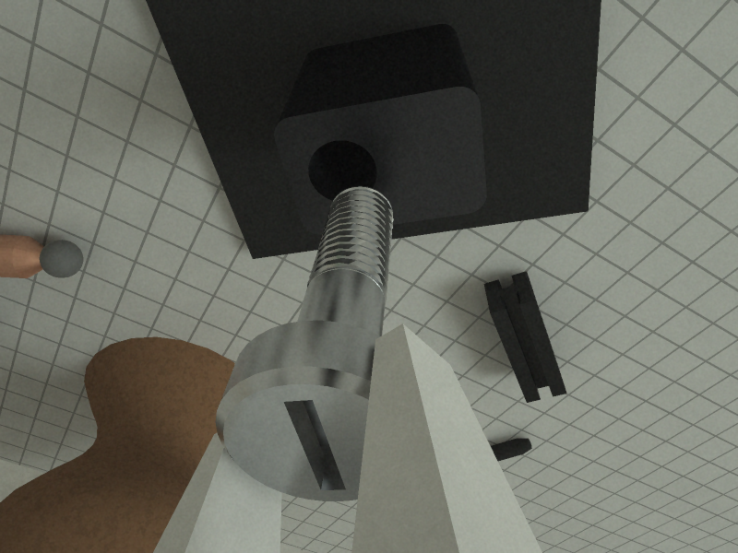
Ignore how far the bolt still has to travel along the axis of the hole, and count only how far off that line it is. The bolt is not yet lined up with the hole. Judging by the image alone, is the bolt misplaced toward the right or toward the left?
Toward the right

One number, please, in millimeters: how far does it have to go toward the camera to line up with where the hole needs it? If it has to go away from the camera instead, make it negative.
+6.8 mm

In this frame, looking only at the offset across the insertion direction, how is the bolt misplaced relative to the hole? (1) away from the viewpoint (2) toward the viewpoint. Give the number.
1

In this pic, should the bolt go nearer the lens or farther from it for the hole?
Nearer

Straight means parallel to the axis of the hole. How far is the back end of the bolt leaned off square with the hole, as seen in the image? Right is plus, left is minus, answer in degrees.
-3°

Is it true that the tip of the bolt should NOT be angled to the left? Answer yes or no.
no

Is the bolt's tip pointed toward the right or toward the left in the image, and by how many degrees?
Toward the right, 3°
